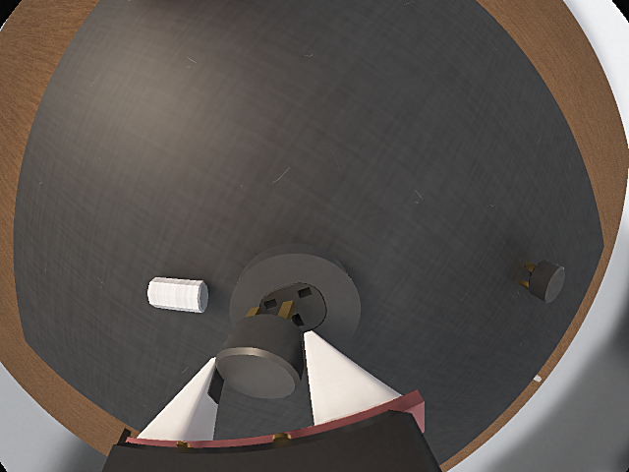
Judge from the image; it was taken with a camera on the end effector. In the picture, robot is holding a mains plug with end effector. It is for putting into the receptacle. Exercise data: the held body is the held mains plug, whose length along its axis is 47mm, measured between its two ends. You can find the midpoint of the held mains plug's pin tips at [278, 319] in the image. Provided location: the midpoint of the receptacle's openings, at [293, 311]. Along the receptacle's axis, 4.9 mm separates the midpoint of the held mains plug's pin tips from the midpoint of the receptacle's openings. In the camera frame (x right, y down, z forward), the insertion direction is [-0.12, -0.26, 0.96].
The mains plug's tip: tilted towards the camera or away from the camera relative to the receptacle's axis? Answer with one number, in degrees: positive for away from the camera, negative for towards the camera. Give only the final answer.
-6

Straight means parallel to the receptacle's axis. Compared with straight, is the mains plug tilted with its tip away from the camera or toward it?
It's tilted with its tip toward the camera.

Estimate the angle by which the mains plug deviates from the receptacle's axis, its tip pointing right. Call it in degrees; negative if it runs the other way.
13

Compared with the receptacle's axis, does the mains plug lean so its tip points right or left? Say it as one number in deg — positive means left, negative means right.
-13

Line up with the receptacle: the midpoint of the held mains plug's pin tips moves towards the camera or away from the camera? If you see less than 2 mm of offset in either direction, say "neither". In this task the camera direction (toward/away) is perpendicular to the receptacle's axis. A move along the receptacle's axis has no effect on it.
Towards

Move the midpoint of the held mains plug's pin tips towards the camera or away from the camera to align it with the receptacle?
Towards

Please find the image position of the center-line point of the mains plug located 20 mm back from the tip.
[269, 341]

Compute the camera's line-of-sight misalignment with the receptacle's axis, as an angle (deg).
31

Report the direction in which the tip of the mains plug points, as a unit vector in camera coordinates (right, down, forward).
[0.12, -0.35, 0.93]

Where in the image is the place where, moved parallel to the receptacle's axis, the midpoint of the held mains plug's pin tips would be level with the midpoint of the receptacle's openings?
[278, 314]
